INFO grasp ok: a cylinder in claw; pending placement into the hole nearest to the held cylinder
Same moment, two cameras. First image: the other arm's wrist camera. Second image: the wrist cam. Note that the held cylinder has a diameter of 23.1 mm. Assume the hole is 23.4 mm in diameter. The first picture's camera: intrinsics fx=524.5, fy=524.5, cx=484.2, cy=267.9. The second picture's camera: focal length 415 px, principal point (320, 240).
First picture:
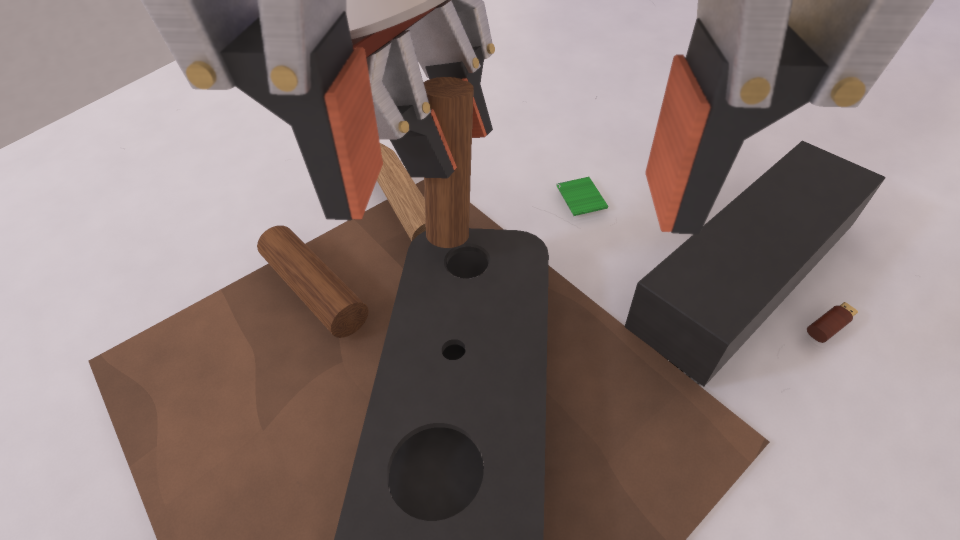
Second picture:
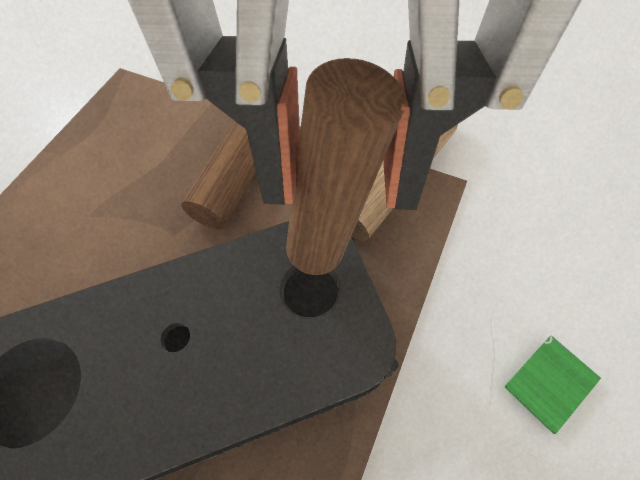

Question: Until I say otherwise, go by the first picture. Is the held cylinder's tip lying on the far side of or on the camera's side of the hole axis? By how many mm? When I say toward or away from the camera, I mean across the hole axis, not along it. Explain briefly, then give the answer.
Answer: The first picture: tip at (447, 234), hole at (467, 260)
The second picture: tip at (314, 248), hole at (310, 289)
Let g be the gap along the axis, d the offset away from the first picture's camera, and s the offset to the right in the first picture
s ≈ -9.1 mm
In the first picture it looks 15.0 mm out along the axis: 0.66 g + 0.75 d + 0.02 s = 15.0
In the second picture it looks 4.4 mm across the axis (right is positive): 0.92 d + 0.39 s = 4.4
Solving: g = 13.2 mm, d = 8.6 mm
=> 8.6 mm to the far side
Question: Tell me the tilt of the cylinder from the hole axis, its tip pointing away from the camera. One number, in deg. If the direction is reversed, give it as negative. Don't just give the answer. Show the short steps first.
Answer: If it were straight, the cylinder would be seen about 45° from end-on
It's seen about 52° from end-on
Its tail end leans 52 - 45 = 7° away from the camera, so its tip points towards the camera
=> -7
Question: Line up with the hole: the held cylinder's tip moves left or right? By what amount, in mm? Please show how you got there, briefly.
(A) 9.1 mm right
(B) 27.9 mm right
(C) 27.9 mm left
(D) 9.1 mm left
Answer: Tip at (447, 234), hole at (467, 260)
Gap along the axis ≈ 13.2 mm
Pushed straight in, it lands at (449, 251)
Its miss has a component of 16.4 px left
Scale that way ≈ 1.81 px/mm
Offset = 16.4 / 1.81 = 9.1 mm
=> A
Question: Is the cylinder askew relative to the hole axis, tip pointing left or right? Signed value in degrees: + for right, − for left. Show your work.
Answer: Tip at (447, 234)
50 mm back along its center line: (447, 151)
If it were straight, that would be at (438, 159)
The difference has a component of 10.1 px right
At about 2.12 px/mm, that's 10.1 / 2.12 = 4.8 mm
Its tail end leans asin(4.8 / 50) = 6° that way, so its tip points left
=> -6
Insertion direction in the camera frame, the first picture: [0.03, 0.65, 0.76]
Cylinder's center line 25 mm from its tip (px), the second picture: (323, 217)
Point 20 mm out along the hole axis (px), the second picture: (307, 269)
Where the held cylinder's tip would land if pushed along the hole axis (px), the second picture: (316, 261)
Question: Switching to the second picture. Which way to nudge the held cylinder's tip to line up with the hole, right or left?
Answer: Left
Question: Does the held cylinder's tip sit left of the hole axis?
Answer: No
